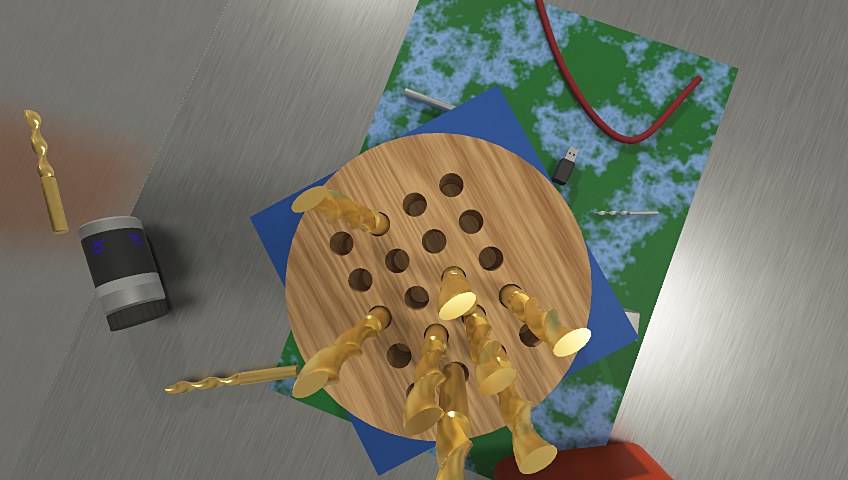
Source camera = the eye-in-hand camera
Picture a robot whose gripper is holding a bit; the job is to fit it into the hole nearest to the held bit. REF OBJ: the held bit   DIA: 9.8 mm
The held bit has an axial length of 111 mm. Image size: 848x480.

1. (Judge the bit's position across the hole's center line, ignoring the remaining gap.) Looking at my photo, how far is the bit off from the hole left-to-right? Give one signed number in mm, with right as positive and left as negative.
-1.6 mm
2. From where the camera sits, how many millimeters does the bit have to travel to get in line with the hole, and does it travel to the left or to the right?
1.6 mm, to the right
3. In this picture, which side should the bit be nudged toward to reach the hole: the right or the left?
It should be nudged toward the right.
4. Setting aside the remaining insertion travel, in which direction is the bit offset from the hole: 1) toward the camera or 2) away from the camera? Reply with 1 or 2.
1
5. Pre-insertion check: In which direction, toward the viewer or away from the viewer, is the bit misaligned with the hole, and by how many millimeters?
Toward the viewer, 4.2 mm
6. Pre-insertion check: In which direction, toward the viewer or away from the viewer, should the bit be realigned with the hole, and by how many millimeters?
Away from the viewer, 4.2 mm
